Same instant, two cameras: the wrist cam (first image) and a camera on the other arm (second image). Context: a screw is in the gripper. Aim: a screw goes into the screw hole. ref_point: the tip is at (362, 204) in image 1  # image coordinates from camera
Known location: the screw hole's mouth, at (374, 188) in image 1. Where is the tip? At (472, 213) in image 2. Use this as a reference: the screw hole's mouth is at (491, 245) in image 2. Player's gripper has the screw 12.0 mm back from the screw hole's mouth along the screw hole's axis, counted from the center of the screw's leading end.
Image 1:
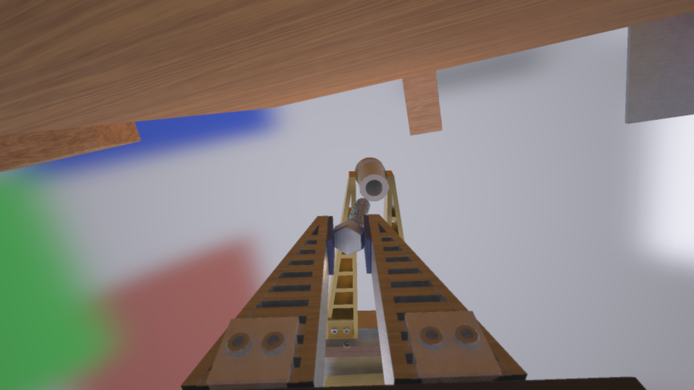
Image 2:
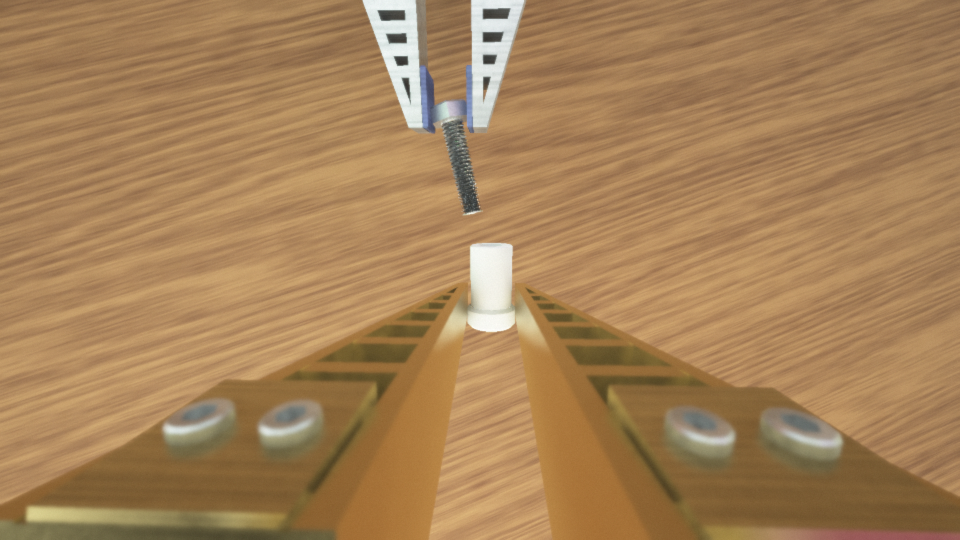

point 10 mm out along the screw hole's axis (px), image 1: (375, 194)
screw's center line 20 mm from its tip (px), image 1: (355, 221)
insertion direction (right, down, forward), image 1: [-0.01, -0.35, 0.93]
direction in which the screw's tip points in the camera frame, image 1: [0.21, -0.36, 0.91]
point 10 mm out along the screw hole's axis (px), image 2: (491, 218)
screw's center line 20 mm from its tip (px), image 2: (459, 157)
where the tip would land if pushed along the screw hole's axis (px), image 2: (472, 246)
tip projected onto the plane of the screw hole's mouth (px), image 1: (361, 196)
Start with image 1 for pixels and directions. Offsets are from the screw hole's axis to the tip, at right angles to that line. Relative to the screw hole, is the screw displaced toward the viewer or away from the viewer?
Away from the viewer
